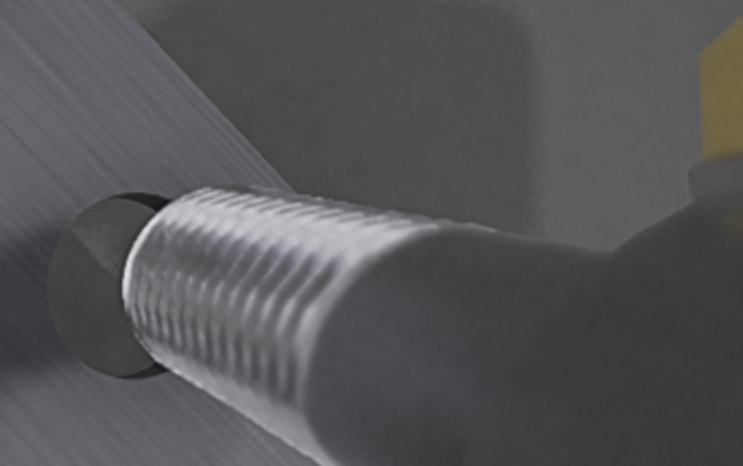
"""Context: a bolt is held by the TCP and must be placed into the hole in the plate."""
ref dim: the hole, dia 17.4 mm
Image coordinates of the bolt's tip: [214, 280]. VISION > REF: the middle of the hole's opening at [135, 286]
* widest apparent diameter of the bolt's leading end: 185 px
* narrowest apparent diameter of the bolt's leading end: 166 px
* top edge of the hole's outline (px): [130, 192]
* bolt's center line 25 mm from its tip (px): [364, 337]
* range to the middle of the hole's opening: 12.2 cm
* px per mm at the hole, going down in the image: 10.7
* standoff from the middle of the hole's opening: 0.0133 m
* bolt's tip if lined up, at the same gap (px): [214, 280]
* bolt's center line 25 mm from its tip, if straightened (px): [437, 262]
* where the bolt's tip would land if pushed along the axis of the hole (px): [134, 286]
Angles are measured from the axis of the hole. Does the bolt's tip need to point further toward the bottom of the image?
Yes
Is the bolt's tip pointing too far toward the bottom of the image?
No
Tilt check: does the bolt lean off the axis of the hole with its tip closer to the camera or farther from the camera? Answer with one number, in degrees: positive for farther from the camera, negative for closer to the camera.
10.7
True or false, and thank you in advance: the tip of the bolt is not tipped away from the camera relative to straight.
False
